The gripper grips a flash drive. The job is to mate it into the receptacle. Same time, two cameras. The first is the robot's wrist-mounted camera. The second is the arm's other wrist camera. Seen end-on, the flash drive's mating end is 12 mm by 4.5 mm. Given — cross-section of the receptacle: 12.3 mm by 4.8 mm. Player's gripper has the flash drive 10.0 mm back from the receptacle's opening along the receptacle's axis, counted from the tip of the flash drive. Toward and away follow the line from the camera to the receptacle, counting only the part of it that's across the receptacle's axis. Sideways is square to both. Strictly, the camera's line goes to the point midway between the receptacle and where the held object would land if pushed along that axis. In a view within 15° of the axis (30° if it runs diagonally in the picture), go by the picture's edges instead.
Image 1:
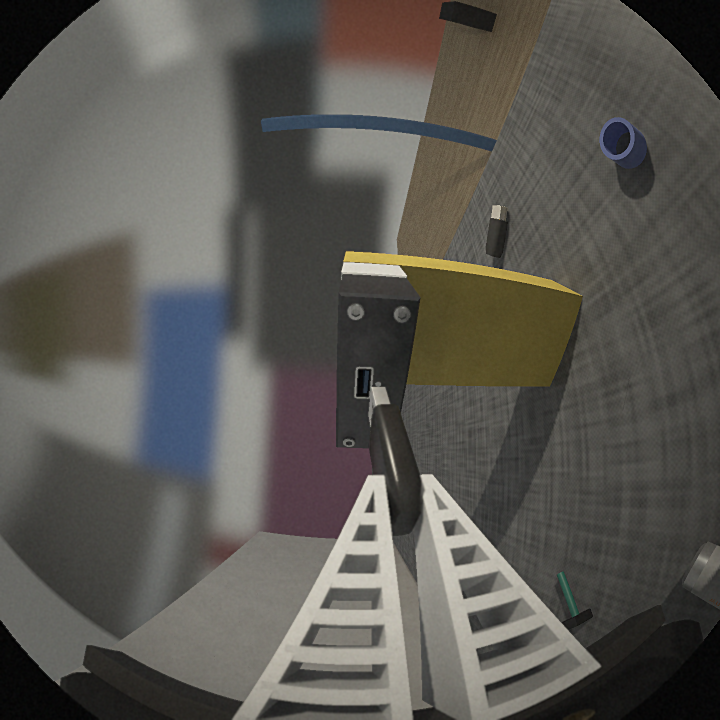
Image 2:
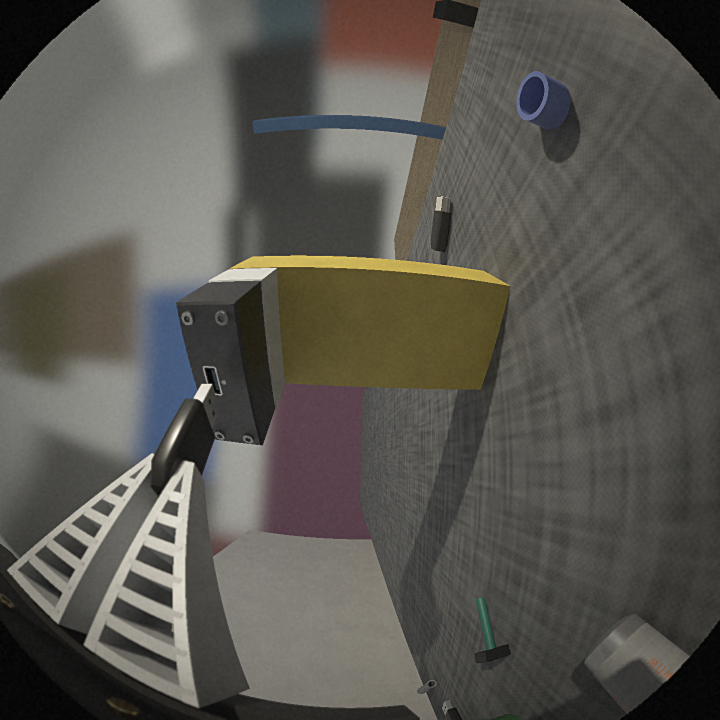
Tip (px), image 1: [376, 401]
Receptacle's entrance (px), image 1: [363, 383]
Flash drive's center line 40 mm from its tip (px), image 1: [402, 512]
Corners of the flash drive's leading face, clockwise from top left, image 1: [371, 386], [385, 386], [381, 414], [368, 415]
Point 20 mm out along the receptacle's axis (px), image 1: [365, 422]
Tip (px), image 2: [210, 397]
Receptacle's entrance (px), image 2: [212, 381]
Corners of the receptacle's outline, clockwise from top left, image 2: [204, 367], [214, 368], [221, 394], [211, 393]
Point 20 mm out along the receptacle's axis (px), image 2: [190, 414]
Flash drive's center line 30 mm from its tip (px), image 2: [181, 461]
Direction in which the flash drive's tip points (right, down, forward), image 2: [-0.10, -0.51, 0.85]
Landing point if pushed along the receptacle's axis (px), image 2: [221, 381]
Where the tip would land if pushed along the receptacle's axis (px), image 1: [374, 383]
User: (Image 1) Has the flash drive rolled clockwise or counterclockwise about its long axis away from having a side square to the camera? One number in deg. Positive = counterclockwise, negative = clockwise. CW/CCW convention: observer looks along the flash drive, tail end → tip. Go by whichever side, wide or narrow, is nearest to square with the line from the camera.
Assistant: -16
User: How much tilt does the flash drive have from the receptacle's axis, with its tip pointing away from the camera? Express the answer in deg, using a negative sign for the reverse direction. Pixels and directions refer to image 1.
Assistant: -1
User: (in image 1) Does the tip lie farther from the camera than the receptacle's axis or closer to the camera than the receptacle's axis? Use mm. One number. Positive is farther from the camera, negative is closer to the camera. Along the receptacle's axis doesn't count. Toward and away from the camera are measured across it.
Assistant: 0
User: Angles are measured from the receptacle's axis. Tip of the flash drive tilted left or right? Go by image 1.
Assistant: Left
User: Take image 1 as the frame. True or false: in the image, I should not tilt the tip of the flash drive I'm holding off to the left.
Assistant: True
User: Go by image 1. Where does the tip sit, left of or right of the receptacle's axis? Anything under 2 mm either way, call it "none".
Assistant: Right
